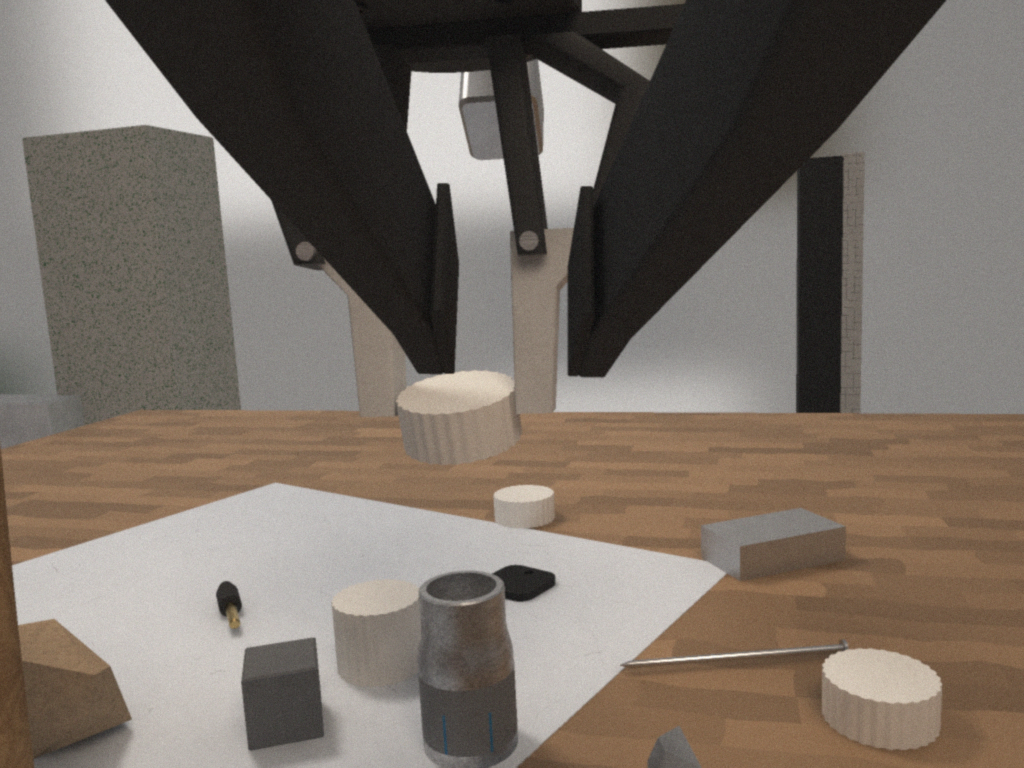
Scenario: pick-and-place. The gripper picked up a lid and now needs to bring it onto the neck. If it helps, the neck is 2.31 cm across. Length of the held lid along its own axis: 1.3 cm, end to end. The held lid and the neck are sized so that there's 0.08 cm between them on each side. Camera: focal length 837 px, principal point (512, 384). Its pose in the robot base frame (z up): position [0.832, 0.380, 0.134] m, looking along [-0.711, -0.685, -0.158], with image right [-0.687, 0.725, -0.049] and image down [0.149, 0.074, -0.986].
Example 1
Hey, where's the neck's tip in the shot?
(461, 586)
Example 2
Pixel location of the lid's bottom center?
(463, 438)
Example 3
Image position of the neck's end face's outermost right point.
(502, 582)
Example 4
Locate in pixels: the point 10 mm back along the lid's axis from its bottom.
(457, 402)
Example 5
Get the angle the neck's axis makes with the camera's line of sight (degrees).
67.6
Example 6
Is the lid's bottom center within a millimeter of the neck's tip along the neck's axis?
no
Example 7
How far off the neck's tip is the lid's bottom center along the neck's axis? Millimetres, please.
41.3 mm
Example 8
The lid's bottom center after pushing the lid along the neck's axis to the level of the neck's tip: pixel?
(472, 591)
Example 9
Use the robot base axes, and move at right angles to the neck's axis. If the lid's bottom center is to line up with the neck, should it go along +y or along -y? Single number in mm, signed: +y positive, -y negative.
-5.2
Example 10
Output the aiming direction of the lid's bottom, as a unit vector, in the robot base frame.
[-0.18, -0.07, -0.98]
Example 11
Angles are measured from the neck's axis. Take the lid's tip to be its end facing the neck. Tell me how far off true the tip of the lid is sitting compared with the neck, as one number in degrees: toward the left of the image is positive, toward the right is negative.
-4.8°
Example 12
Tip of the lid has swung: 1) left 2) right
2
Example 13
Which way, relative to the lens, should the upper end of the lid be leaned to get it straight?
Away from the lens
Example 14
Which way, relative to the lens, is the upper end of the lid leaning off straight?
Toward the lens
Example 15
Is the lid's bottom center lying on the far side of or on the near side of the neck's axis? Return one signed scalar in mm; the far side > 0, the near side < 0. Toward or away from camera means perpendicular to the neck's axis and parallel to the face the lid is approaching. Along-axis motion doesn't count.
-4.4
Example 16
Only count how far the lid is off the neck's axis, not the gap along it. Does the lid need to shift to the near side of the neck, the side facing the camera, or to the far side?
far
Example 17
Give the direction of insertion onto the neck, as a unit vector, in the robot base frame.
[0.00, 0.00, -1.00]
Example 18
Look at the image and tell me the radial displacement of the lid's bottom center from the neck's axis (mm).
5.3
